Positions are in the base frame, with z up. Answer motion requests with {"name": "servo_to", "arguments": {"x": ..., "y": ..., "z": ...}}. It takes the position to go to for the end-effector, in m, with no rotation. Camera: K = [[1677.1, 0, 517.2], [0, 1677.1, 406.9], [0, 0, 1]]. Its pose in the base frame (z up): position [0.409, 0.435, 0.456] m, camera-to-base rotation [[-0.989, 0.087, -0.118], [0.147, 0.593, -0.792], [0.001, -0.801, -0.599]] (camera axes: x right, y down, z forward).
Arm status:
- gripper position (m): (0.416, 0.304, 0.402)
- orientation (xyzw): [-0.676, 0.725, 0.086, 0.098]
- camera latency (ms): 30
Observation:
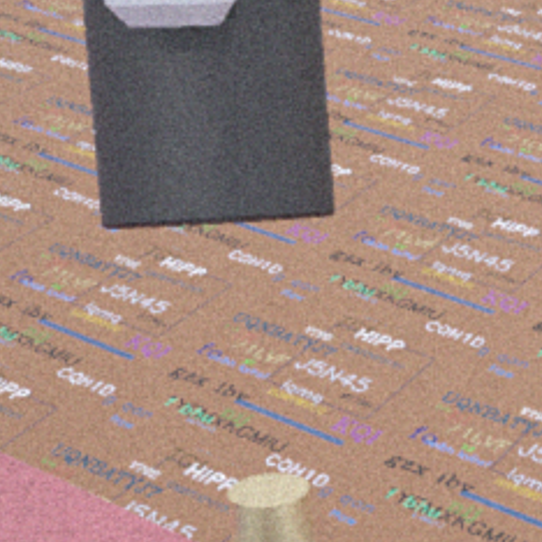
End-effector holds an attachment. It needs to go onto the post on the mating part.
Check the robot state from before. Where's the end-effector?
(0.416, 0.304, 0.402)
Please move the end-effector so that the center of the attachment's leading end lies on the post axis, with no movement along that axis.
{"name": "servo_to", "arguments": {"x": 0.414, "y": 0.304, "z": 0.402}}
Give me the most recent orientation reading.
[-0.676, 0.725, 0.086, 0.098]
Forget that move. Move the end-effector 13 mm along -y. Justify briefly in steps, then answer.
Now at (0.416, 0.304, 0.402)
Move by (0.000, -0.013, 0.000)
x: 0.416 + 0.000 = 0.416
y: 0.304 - 0.013 = 0.291
z: 0.402 + 0.000 = 0.402
=> {"name": "servo_to", "arguments": {"x": 0.416, "y": 0.291, "z": 0.402}}
